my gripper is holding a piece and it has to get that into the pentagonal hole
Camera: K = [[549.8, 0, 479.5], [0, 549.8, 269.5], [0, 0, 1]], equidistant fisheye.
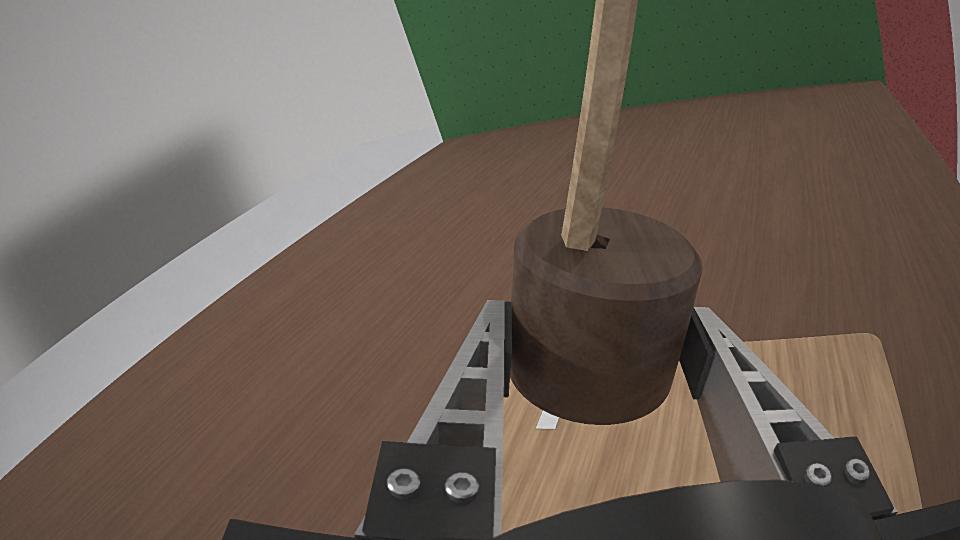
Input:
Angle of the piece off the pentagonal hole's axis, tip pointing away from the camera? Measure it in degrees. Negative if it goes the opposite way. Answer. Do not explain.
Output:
6
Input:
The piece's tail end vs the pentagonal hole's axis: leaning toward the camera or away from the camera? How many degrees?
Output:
Toward, 6°
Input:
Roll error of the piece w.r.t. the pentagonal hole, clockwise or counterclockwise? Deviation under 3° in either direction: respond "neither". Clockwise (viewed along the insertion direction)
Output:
Clockwise
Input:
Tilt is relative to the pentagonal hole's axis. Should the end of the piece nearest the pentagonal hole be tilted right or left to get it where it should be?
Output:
right
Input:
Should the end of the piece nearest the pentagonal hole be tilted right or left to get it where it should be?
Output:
right
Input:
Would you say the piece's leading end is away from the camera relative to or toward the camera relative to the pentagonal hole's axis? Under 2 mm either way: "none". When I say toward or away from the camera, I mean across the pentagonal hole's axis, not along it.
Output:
Toward
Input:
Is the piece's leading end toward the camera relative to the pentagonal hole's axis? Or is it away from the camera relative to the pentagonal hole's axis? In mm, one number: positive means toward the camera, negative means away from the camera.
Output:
2.6
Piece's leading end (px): (577, 241)
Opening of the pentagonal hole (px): (591, 240)
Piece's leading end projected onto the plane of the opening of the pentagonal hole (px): (577, 244)
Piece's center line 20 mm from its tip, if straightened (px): (587, 147)
